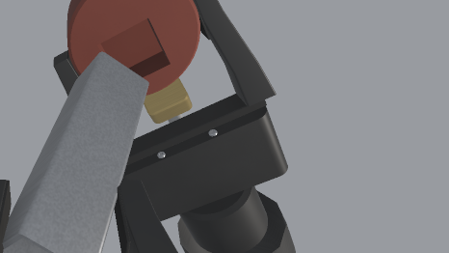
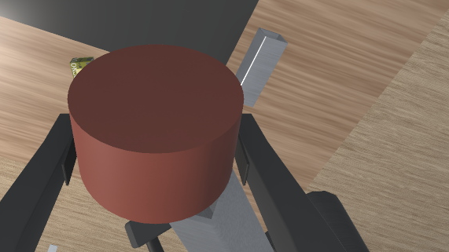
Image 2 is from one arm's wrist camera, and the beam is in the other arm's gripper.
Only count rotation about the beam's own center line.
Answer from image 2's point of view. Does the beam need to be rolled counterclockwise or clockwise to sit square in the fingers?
clockwise

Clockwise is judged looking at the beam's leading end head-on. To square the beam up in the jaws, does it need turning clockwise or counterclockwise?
clockwise

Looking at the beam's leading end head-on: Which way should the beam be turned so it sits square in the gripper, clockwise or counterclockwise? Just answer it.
clockwise
